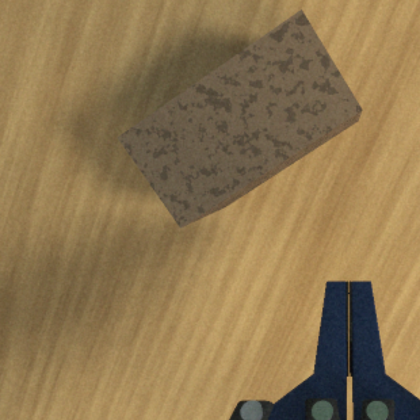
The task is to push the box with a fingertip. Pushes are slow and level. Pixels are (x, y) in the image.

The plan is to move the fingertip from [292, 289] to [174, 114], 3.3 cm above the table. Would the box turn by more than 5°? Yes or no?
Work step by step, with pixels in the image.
In the image, it goes mostly up.
The center of mass is at [255, 128]. Projected to the push's height, it's at [251, 127].
The push's line passes left of the center of mass.
Pushing up, left of the center of mass, turns it clockwise.
Answer: Yes
